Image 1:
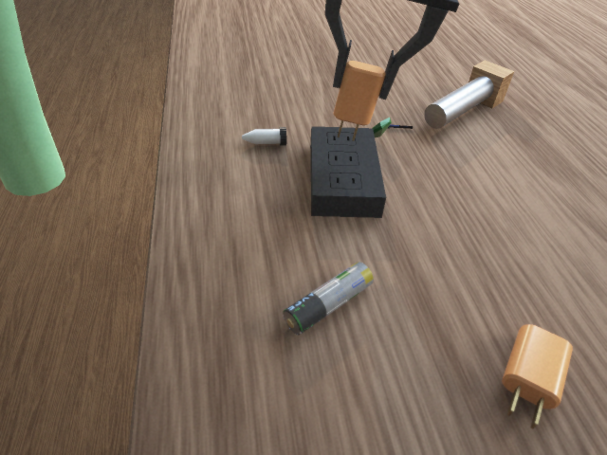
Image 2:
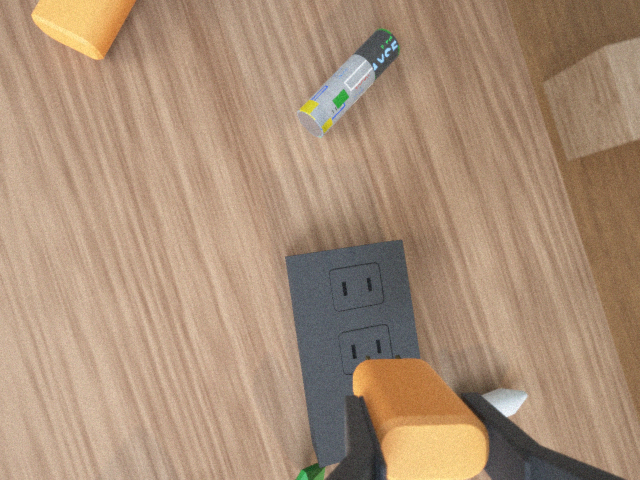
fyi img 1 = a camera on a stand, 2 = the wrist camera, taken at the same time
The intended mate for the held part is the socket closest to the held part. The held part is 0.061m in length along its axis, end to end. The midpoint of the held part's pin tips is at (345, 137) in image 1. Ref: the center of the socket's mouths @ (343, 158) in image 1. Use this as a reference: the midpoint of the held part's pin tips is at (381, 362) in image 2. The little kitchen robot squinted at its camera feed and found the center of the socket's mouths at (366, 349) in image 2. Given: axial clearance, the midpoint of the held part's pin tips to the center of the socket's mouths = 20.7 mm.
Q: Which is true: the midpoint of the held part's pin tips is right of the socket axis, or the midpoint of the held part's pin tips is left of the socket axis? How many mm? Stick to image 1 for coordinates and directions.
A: 0.0 mm
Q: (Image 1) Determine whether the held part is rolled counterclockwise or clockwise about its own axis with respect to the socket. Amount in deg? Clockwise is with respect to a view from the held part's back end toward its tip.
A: 7.8° clockwise
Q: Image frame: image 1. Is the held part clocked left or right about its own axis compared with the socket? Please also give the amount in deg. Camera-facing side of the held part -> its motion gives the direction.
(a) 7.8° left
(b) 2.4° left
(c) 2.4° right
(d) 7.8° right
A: a
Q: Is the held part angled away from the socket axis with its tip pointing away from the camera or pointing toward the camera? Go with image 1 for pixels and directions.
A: Toward
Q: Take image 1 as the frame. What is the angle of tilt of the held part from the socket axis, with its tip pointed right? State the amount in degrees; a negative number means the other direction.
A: -8.5
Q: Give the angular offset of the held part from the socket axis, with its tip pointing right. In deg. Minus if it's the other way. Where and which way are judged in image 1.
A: -8.5
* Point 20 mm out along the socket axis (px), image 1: (345, 138)
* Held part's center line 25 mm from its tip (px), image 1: (353, 110)
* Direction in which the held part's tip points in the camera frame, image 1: [-0.19, 0.74, 0.65]
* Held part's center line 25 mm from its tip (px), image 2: (397, 388)
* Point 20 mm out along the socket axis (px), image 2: (381, 361)
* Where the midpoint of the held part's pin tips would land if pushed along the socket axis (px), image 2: (366, 349)
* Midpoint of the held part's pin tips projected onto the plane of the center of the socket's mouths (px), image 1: (343, 158)
